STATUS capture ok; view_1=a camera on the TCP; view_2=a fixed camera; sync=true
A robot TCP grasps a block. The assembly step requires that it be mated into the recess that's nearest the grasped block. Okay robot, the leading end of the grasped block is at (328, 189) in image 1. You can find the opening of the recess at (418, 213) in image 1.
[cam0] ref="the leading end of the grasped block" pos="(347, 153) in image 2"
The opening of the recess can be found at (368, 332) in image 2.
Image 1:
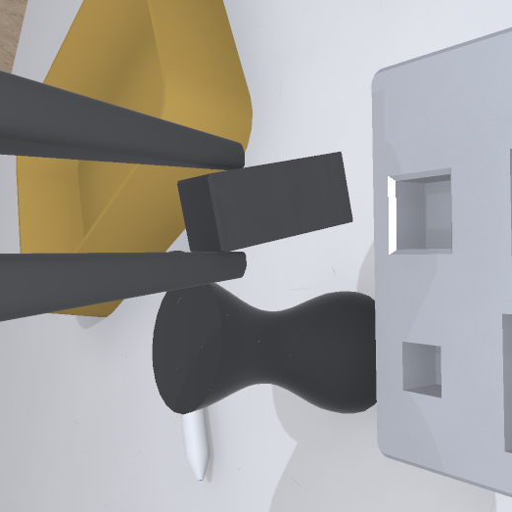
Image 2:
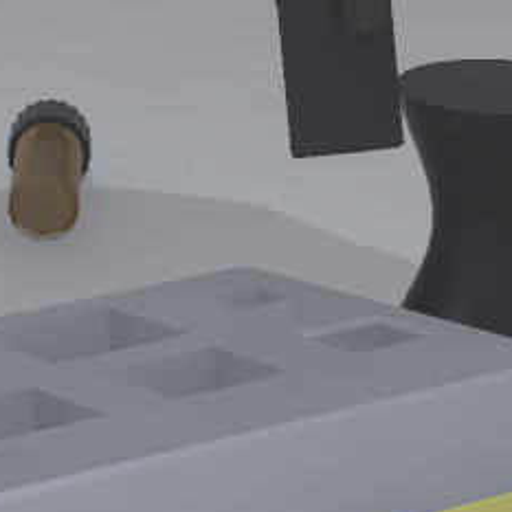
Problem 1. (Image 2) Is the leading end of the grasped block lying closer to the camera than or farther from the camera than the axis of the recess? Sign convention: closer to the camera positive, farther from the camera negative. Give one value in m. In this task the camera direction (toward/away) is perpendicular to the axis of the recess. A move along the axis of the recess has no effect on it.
0.007

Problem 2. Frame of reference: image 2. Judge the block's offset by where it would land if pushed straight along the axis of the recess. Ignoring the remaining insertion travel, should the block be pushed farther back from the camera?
Yes.

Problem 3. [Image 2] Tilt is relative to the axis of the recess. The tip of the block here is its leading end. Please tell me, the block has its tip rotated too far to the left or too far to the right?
Too far to the right.

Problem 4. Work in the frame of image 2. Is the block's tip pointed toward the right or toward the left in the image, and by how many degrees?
Toward the right, 3°

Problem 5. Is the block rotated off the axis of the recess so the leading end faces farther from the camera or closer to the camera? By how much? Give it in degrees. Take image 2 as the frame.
12 deg closer

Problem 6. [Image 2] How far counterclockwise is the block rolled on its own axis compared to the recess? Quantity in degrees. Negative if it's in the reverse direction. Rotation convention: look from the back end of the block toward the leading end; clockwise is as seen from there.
0
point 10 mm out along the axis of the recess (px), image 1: (390, 212)
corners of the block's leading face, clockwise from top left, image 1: (304, 162), (341, 154), (352, 218), (315, 221)
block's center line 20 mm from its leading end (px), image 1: (247, 205)
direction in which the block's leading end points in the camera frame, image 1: [0.83, -0.20, 0.52]
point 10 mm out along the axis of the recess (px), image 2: (366, 280)
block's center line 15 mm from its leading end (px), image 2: (339, 68)
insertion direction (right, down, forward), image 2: [0.07, 0.95, 0.31]
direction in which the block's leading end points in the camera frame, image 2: [0.10, 0.99, 0.11]
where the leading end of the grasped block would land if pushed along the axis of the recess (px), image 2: (354, 342)
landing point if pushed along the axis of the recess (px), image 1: (437, 195)
